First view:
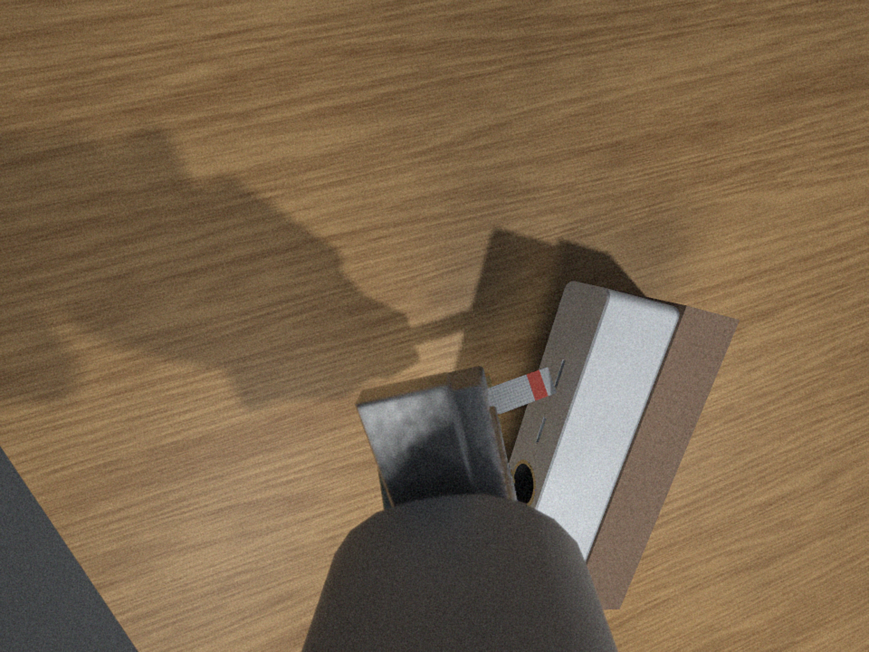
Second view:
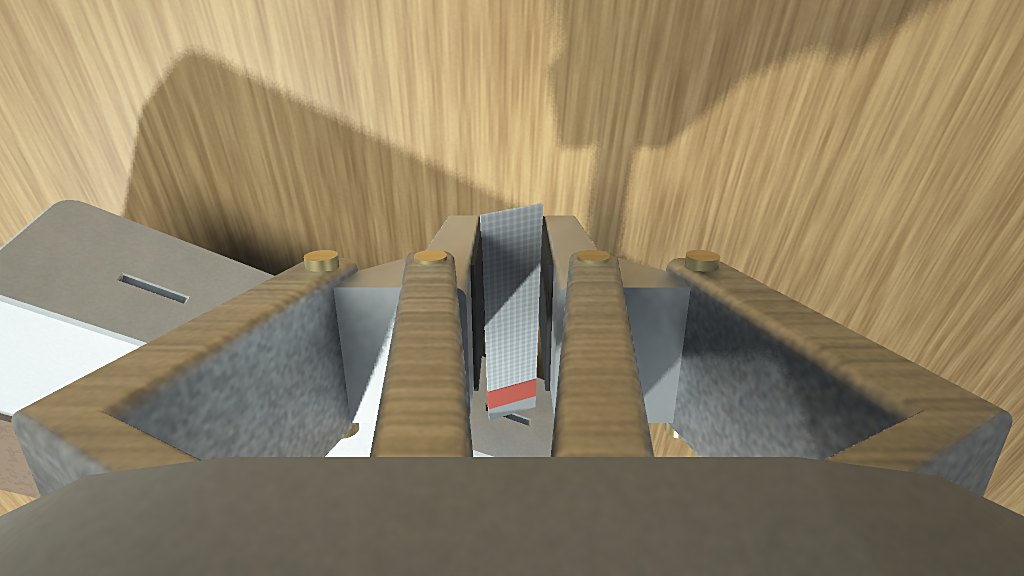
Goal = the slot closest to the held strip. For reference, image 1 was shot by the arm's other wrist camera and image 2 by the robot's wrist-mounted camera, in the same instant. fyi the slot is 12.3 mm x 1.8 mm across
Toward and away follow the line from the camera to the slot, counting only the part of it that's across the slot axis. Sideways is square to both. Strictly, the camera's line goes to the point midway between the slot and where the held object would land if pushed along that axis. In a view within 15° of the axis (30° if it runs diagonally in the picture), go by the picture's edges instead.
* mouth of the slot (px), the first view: (559, 373)
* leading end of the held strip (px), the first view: (551, 379)
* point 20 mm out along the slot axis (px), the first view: (518, 366)
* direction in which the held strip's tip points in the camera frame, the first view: [0.94, -0.31, 0.16]
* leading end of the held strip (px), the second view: (512, 412)
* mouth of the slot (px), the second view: (508, 414)
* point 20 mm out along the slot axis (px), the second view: (551, 365)
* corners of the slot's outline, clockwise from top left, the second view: (486, 404), (530, 419), (530, 425), (486, 409)
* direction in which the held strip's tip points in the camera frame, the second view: [0.00, 0.76, 0.64]
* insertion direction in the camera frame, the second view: [-0.49, 0.68, 0.55]
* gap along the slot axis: 5.4 mm
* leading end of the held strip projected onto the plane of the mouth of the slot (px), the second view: (500, 424)
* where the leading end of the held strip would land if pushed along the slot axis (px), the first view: (562, 381)
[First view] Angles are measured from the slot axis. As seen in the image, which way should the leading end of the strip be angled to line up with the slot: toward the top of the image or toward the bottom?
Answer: bottom
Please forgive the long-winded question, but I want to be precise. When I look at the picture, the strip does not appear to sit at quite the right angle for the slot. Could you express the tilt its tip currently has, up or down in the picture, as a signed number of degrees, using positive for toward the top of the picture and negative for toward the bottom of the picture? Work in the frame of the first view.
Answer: +29°
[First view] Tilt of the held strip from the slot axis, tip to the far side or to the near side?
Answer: near side
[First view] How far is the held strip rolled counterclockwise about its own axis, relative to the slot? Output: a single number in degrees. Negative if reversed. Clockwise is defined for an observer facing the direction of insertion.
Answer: 20
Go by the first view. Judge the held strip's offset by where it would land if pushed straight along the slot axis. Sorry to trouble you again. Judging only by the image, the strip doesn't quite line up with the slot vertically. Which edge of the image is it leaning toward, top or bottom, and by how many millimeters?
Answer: Bottom, 3.1 mm
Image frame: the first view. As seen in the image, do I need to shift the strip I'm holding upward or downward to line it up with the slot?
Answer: upward
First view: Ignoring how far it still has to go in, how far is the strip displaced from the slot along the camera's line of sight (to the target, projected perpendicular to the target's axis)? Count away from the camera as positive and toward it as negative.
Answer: -3.1 mm
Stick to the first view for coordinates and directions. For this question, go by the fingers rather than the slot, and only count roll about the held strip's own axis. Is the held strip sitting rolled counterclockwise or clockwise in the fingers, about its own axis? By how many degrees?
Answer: counterclockwise, 20°
